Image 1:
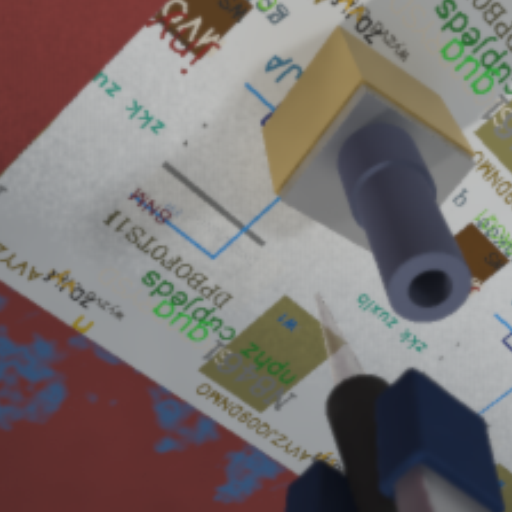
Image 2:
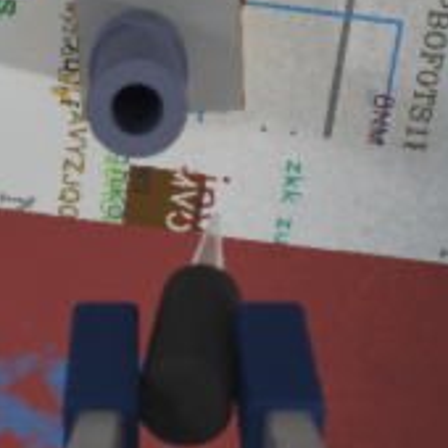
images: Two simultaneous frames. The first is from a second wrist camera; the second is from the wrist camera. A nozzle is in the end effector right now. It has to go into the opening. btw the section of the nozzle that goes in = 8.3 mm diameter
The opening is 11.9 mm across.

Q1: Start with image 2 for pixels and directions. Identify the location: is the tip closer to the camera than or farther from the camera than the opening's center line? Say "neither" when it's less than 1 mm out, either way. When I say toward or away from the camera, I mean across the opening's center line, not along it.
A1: farther
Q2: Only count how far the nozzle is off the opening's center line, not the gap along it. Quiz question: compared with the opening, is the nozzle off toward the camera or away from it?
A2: Away from it
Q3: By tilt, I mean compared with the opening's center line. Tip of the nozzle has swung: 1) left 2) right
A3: 2
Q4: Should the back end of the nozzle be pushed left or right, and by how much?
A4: Right, 7.0°
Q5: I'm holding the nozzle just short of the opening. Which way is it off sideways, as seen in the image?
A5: Right.
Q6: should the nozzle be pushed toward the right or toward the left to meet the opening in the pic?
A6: toward the left
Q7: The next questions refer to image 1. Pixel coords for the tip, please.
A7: (317,295)
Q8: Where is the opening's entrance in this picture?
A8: (430,288)
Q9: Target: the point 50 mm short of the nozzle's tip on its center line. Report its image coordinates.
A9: (363,412)
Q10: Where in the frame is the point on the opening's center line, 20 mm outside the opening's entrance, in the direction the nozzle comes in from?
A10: (450,336)
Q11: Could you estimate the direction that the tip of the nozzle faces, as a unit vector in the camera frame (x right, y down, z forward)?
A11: [-0.21, -0.45, 0.87]
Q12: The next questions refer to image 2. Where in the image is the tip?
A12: (216,214)
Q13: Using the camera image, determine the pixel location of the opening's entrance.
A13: (136,109)
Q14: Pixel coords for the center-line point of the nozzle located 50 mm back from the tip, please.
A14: (200,308)
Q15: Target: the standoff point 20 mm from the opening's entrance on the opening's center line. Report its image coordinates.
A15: (135,131)
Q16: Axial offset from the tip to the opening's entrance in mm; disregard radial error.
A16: 1.1 mm
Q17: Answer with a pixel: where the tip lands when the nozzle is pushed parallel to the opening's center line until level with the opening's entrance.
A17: (215,213)
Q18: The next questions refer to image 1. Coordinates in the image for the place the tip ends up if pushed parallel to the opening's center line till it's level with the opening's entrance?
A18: (317,293)
